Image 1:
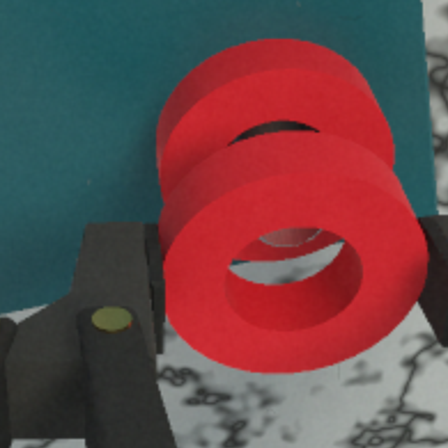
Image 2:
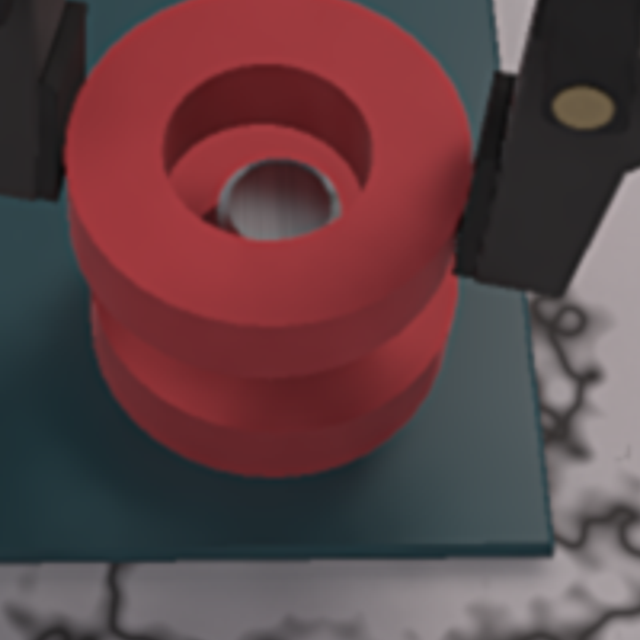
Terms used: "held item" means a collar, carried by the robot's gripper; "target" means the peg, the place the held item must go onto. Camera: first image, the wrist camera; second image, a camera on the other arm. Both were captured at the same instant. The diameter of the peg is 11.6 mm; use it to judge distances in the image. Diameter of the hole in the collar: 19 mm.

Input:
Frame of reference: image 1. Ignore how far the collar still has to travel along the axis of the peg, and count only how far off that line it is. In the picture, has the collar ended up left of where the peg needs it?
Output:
Yes
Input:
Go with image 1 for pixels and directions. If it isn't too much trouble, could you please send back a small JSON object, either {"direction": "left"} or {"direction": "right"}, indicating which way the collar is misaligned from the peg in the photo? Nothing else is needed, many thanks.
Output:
{"direction": "left"}
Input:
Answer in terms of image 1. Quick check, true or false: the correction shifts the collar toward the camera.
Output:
True
